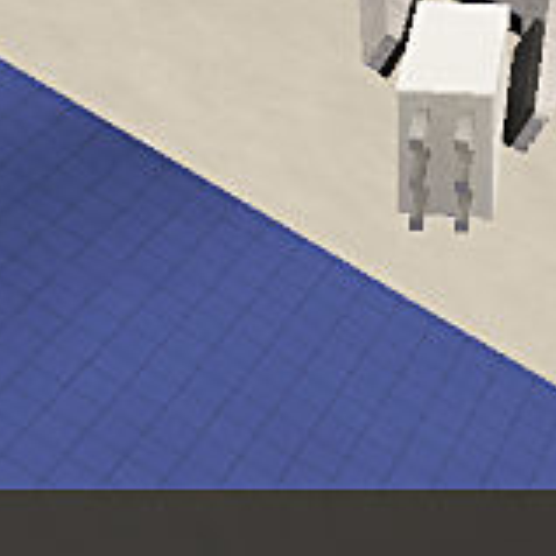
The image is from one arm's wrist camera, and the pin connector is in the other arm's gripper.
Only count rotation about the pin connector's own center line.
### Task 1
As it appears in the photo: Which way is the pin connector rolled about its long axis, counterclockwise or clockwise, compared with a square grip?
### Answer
Counterclockwise
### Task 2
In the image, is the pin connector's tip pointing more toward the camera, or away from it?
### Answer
Toward
